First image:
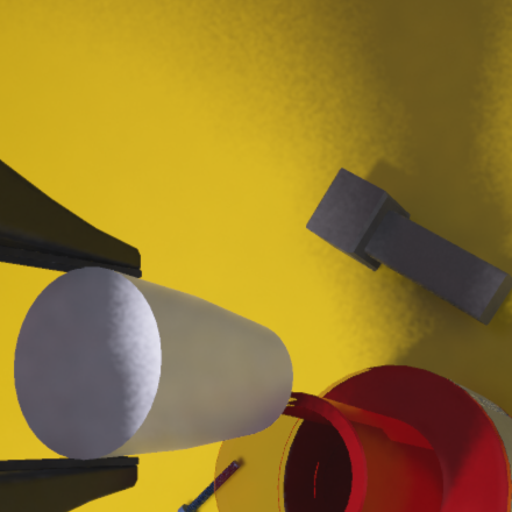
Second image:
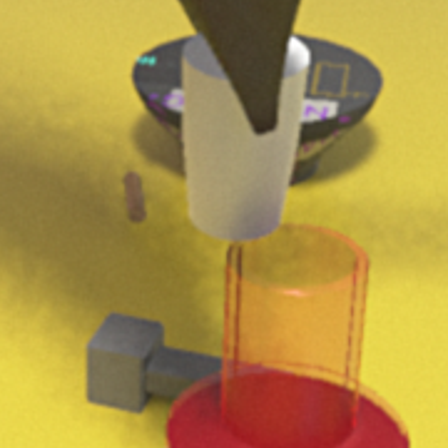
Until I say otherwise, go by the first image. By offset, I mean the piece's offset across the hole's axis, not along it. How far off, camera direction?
11.9 mm too far from the camera.
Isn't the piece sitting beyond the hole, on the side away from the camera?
Yes
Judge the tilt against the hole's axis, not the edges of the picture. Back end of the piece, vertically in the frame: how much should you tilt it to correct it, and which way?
5.7°, up
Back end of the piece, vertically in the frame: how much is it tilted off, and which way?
5.7°, down
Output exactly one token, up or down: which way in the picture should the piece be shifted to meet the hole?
down
